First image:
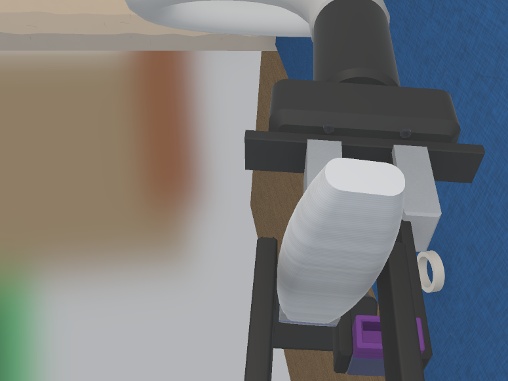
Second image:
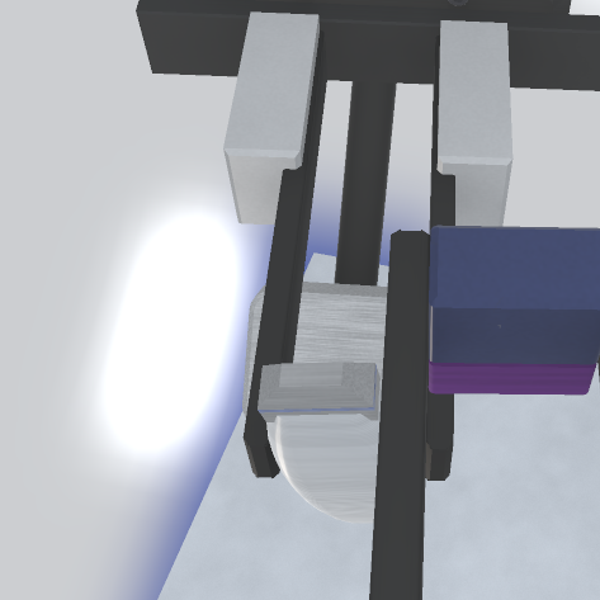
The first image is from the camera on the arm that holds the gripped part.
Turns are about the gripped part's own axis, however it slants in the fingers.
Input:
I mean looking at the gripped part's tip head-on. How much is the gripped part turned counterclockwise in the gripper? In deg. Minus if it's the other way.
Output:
0
